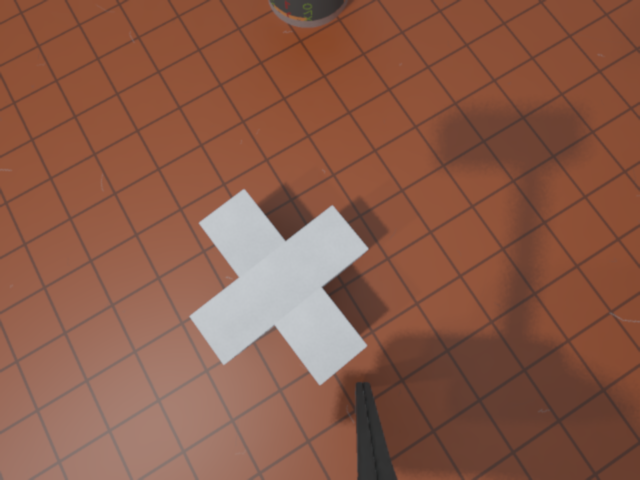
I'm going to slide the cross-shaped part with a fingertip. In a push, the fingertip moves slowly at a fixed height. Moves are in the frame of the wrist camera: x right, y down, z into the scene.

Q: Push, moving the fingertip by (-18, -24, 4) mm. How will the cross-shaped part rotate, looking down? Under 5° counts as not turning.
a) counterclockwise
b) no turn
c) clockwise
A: b

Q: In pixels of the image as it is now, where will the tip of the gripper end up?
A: (326, 336)

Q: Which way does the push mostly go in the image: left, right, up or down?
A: up

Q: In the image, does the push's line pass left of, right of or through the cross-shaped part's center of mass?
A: Through it
